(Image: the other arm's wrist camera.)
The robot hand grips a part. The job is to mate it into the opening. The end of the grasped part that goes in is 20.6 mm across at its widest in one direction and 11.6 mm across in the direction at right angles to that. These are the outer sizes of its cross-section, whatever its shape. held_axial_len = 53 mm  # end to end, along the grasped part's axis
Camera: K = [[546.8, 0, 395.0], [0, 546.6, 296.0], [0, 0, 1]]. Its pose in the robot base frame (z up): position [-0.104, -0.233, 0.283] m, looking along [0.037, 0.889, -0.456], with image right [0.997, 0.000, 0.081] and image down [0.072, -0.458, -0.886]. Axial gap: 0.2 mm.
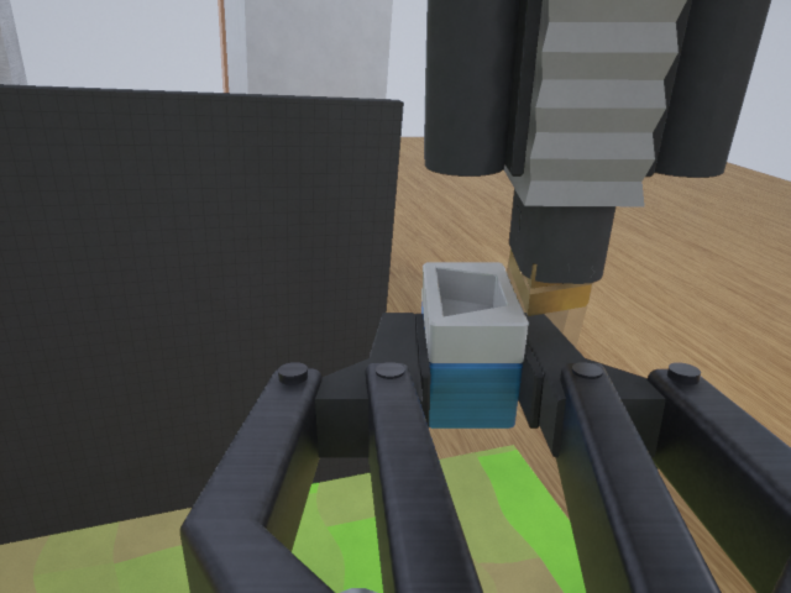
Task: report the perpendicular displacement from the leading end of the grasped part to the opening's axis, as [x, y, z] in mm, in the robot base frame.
[-14.4, 1.2, -1.2]
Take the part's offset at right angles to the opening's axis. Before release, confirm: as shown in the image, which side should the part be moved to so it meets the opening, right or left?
Left
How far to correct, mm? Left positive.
14.4 mm
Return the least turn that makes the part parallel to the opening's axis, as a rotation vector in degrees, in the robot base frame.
[0, 0, 0]
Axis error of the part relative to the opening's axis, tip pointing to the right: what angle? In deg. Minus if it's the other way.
0
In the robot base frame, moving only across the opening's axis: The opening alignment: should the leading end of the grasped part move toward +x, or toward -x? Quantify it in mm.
14.4 mm -x
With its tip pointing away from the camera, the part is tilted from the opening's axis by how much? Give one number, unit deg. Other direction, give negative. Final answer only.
0
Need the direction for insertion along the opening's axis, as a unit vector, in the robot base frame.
[0.08, 0.00, -1.00]
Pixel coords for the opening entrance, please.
(470, 289)
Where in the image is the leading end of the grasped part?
(547, 291)
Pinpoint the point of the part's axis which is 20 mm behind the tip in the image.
(562, 188)
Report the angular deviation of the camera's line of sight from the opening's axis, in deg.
64
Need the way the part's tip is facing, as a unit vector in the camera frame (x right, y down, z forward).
[0.00, 0.89, 0.46]
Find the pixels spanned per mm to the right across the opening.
5.2
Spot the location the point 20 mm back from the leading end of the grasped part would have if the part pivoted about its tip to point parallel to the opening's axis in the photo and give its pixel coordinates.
(562, 188)
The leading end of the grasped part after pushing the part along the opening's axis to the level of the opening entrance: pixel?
(547, 292)
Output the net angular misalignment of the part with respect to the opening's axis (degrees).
0
